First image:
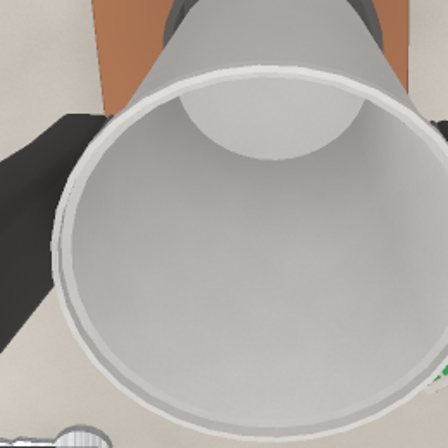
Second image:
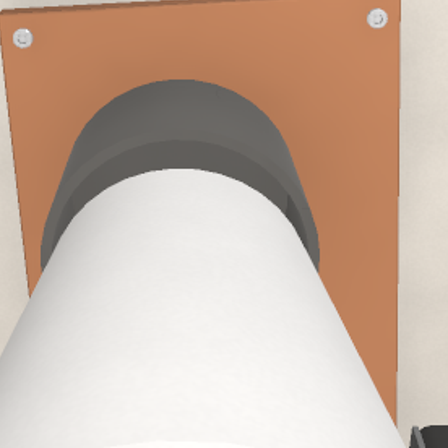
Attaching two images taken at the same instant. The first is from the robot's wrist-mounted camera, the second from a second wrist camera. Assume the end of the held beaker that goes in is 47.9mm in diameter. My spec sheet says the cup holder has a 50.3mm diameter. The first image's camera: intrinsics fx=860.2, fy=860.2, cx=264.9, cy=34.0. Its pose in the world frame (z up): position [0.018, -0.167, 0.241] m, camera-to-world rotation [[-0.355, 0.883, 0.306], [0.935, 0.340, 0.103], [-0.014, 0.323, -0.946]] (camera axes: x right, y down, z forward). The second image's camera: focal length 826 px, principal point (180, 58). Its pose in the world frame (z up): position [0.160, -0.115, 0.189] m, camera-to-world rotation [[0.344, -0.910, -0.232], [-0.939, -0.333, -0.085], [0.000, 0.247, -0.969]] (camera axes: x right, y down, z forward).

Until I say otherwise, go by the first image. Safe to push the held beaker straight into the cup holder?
Yes. It's lined up and straight, so push it straight in.
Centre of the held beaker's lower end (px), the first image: (272, 69)
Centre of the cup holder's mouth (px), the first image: (272, 53)
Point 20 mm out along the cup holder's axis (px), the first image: (272, 83)
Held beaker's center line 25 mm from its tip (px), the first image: (271, 113)
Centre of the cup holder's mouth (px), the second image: (180, 261)
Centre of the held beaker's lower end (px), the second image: (180, 291)
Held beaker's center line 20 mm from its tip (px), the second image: (180, 356)
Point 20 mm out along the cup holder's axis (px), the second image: (180, 317)
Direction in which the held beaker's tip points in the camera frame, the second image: [0.00, -0.25, 0.97]
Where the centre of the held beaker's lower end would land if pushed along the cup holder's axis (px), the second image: (180, 261)
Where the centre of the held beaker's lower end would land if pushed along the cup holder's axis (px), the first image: (272, 53)
